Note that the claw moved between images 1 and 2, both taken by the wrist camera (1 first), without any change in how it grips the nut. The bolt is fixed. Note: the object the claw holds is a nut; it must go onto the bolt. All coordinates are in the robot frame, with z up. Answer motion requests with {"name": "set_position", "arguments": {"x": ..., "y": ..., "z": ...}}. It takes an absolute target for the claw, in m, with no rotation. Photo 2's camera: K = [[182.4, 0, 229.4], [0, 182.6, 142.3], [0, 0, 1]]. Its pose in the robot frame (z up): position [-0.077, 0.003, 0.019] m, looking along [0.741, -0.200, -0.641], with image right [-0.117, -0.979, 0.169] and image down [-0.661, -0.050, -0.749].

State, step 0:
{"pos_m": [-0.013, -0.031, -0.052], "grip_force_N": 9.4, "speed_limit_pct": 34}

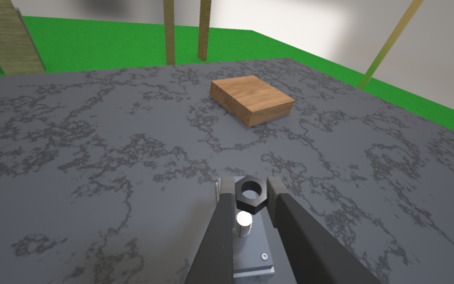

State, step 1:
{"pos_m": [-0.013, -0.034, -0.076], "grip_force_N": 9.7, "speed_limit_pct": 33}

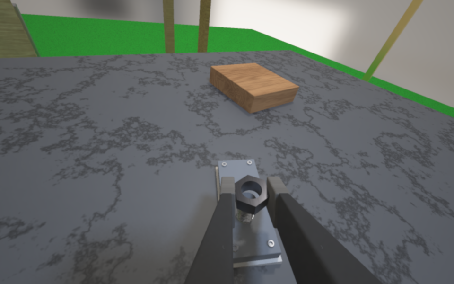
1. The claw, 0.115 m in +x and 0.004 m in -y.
{"name": "set_position", "arguments": {"x": 0.102, "y": -0.038, "z": -0.076}}
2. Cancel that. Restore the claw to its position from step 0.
{"name": "set_position", "arguments": {"x": -0.013, "y": -0.031, "z": -0.052}}
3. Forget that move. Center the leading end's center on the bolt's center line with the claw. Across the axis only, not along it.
{"name": "set_position", "arguments": {"x": -0.012, "y": -0.033, "z": -0.076}}
